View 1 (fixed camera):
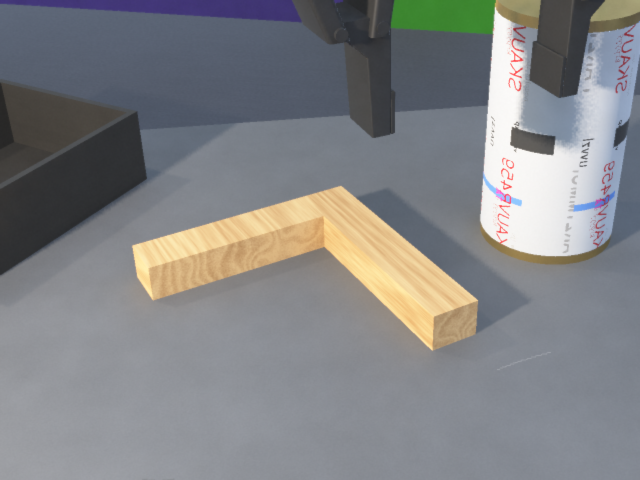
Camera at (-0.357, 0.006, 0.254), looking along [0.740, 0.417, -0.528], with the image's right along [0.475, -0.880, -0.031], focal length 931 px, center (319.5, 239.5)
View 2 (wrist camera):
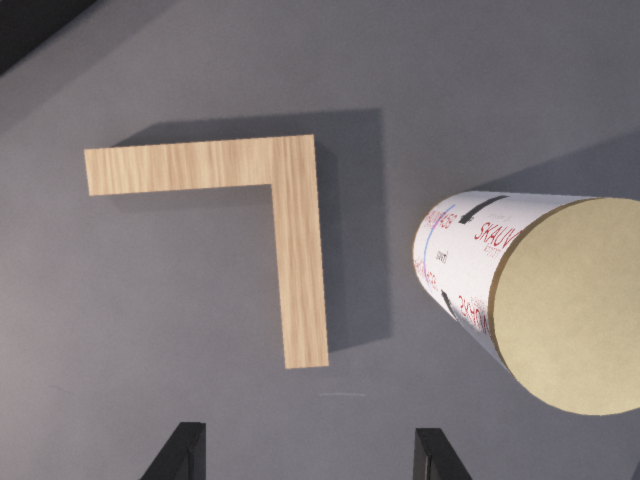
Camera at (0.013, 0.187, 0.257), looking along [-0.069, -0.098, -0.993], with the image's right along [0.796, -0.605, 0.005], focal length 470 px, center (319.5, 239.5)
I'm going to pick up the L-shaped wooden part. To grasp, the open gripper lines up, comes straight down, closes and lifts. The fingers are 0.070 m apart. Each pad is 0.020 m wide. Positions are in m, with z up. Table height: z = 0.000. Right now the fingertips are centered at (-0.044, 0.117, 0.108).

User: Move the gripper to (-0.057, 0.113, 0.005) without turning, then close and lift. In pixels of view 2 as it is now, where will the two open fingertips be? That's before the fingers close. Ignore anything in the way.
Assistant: (237, 364) and (362, 368)

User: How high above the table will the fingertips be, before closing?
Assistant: 0.005 m

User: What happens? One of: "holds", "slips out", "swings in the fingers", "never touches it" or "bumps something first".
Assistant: holds

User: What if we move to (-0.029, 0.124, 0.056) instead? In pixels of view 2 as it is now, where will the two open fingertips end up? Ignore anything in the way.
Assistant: (250, 352) and (407, 356)
